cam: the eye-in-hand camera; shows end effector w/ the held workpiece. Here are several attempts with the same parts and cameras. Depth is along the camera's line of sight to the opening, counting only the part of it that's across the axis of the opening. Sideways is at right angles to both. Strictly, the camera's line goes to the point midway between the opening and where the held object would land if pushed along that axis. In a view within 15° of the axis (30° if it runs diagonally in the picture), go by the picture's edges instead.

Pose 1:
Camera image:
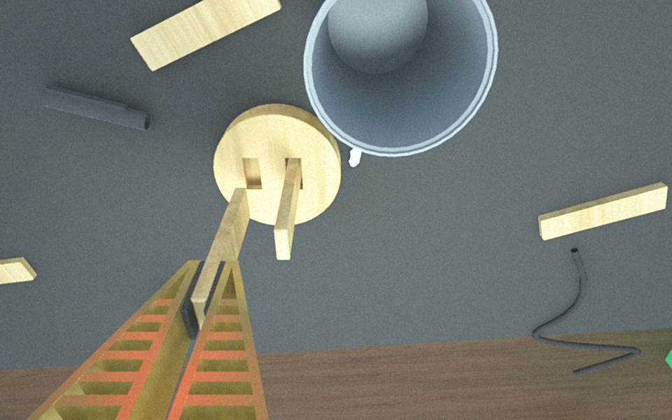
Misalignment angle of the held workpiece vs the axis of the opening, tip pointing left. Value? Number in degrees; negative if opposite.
0
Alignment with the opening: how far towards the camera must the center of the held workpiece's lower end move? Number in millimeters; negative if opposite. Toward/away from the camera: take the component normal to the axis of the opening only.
0.0
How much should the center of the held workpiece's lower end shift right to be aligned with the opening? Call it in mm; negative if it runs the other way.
0.0
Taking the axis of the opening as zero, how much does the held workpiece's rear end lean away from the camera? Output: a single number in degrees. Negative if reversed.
0
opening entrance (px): (252, 174)

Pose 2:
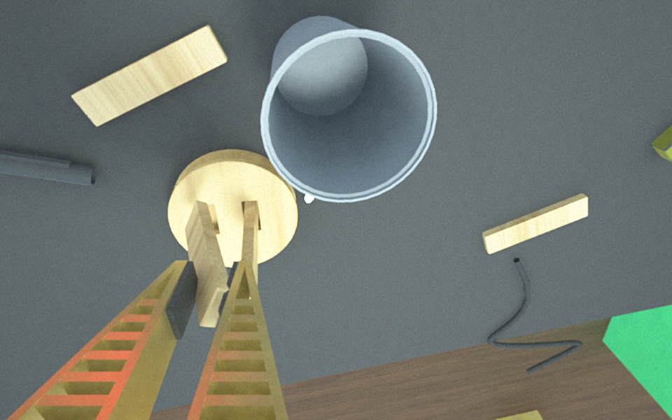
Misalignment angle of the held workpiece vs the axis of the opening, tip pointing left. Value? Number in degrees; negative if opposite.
12
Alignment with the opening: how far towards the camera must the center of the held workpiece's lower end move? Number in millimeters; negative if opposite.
-13.4
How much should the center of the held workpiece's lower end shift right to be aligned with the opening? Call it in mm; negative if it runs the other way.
7.5
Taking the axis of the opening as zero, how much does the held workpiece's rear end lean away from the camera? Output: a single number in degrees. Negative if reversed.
-8
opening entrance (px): (209, 220)

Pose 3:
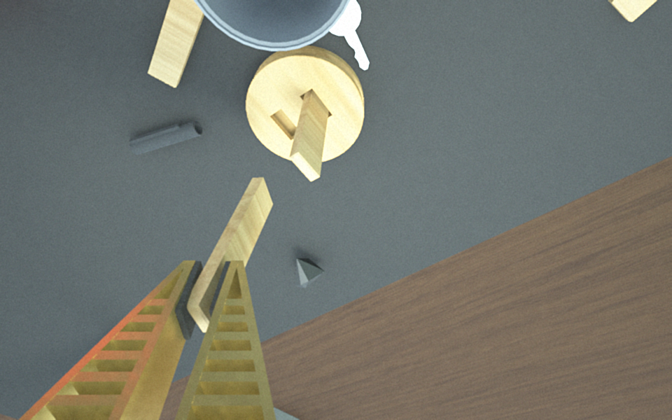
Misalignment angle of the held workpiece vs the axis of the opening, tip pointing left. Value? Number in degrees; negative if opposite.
-6
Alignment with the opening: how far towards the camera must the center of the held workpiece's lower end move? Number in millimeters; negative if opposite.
-1.1
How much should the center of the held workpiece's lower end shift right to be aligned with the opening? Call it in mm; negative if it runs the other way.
1.8
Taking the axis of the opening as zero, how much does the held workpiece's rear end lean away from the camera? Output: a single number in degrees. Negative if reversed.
3
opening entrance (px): (286, 125)

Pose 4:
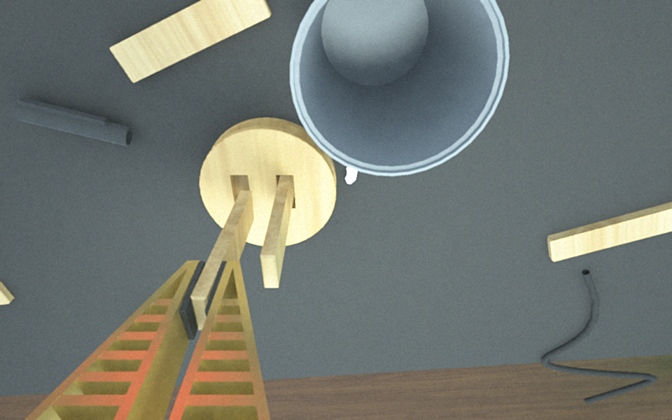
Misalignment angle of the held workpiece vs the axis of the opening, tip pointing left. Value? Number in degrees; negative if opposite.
-2
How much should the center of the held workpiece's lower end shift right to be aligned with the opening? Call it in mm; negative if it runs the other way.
-5.4
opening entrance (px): (241, 192)

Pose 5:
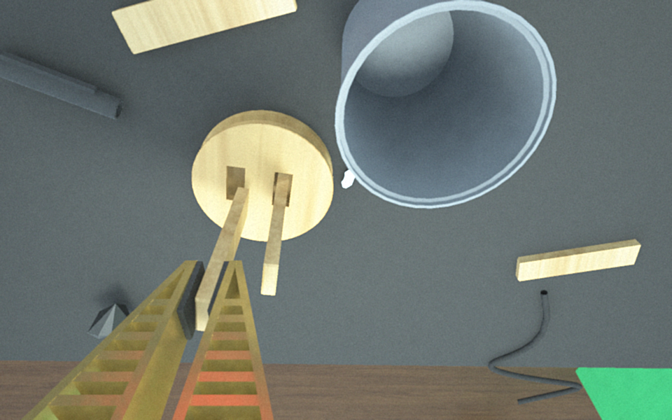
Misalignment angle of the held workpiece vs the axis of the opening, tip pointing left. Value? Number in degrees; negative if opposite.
-2
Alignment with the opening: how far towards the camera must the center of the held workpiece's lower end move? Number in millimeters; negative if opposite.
5.6
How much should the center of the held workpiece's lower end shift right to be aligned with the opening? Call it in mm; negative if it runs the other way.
-6.1
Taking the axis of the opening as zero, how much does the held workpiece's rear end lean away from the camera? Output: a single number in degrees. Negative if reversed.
-1
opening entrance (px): (235, 184)

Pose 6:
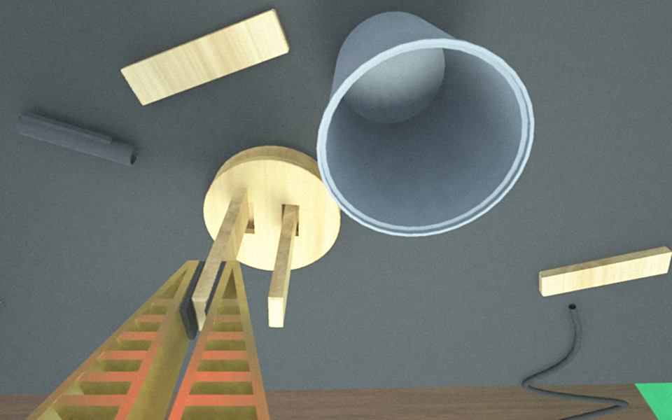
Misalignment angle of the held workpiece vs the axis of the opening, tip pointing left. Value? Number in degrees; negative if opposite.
0
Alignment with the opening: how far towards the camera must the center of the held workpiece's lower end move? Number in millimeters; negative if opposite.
-10.5
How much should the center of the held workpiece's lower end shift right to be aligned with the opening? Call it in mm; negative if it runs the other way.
3.9
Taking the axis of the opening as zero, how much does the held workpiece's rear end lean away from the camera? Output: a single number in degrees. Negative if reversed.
0
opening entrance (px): (245, 218)

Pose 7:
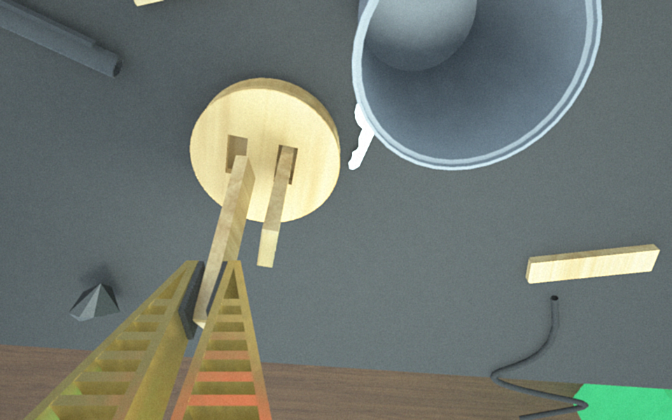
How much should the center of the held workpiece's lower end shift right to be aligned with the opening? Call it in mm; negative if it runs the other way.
-6.2
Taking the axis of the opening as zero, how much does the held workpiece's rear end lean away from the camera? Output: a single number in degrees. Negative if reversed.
25
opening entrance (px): (236, 156)

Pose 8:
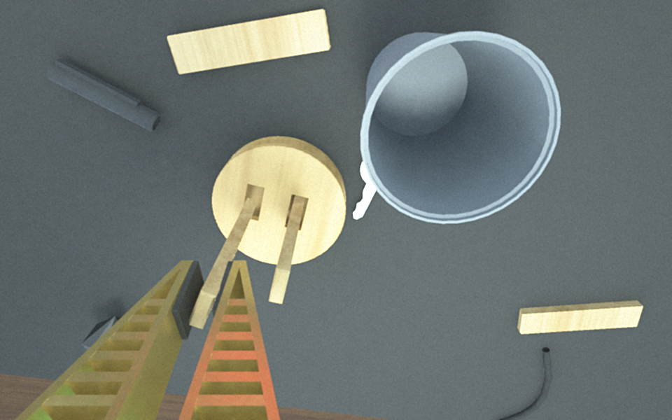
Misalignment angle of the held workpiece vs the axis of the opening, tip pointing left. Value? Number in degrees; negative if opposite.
0
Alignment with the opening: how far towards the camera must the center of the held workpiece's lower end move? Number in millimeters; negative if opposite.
2.3
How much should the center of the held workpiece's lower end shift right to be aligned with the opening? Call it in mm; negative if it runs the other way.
0.5
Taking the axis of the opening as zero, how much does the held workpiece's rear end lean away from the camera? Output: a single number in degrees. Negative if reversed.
0
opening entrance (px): (253, 202)
